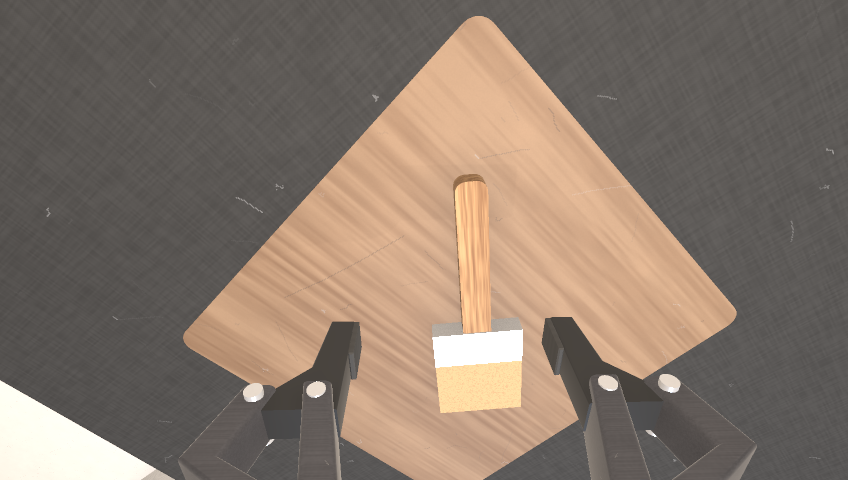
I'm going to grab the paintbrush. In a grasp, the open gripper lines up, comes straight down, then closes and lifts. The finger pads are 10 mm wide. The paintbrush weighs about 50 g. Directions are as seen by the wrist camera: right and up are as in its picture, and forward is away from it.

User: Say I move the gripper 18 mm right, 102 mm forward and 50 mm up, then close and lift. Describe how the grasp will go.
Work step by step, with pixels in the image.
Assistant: Open fingertips: (421, 202) and (524, 201)
Their height above the table: 8 mm
Way in: clear.
The fingers overlap it by 4 mm from their tips.
Width at the pads: 18 mm
Once gripped, the pads press on it head-on.
Weight: about 50 g
Center of mass: (476, 332), 94 mm horizontally from the middle of where it's gripped
The pads can hold that.
Answer: It's held firmly, and lifts cleanly.

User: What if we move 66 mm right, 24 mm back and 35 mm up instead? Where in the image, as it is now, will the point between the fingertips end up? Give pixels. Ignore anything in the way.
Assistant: (718, 214)

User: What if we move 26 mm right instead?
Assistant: (534, 332)

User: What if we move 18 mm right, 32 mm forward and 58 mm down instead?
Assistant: (492, 463)

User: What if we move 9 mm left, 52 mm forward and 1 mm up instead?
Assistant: (423, 303)

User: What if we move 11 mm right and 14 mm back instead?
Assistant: (494, 343)

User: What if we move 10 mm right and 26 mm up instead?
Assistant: (484, 249)

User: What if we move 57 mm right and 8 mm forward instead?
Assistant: (623, 326)
